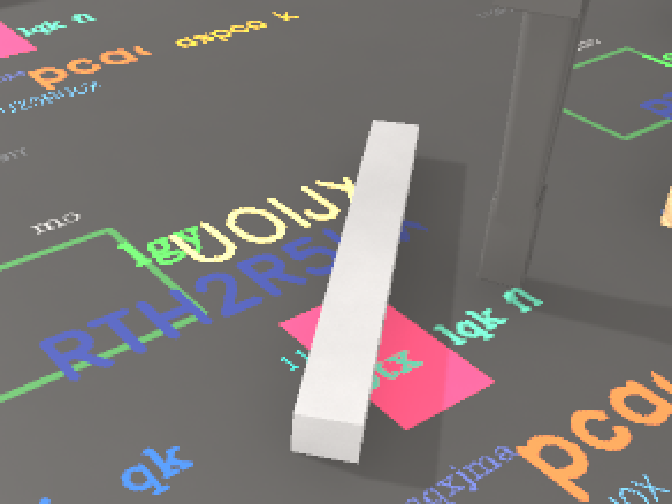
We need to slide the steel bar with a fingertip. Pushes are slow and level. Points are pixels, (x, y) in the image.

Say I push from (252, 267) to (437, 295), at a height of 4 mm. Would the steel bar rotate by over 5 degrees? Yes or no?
Yes
